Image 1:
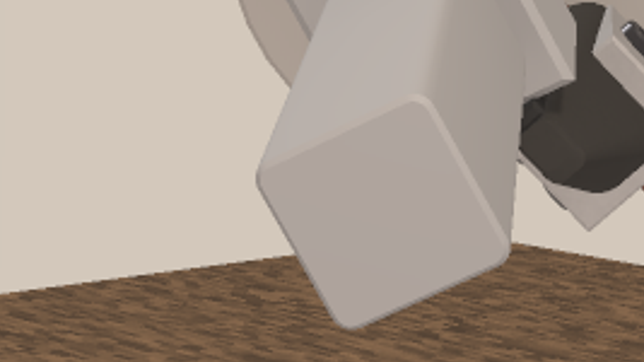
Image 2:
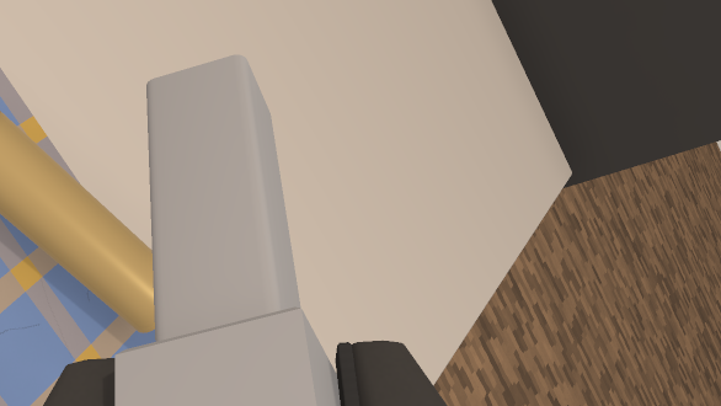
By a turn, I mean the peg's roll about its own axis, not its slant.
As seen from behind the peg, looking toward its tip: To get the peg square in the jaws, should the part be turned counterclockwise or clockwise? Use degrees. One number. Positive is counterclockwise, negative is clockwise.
-16
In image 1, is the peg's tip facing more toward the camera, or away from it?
Toward
